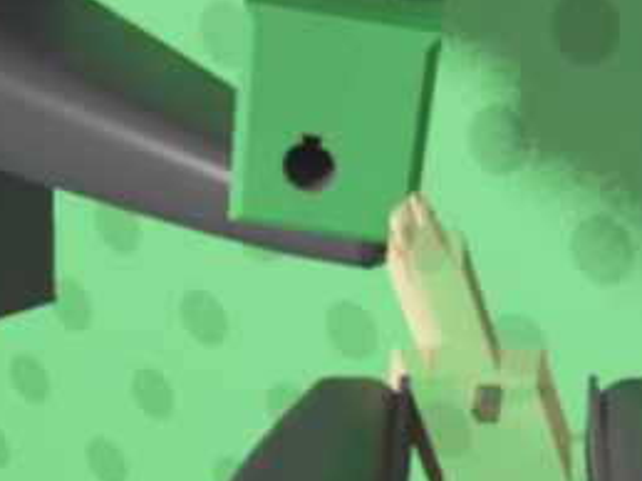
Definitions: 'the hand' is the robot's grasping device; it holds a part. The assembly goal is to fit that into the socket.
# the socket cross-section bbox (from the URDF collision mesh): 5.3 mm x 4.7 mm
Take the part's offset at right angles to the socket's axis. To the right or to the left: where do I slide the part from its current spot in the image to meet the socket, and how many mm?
To the left, 10 mm
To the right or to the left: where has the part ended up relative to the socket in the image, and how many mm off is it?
To the right, 10 mm
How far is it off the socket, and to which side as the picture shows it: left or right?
10 mm to the right
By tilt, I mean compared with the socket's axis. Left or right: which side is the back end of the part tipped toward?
Right
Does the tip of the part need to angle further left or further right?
Further right
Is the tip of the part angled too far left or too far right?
Too far left
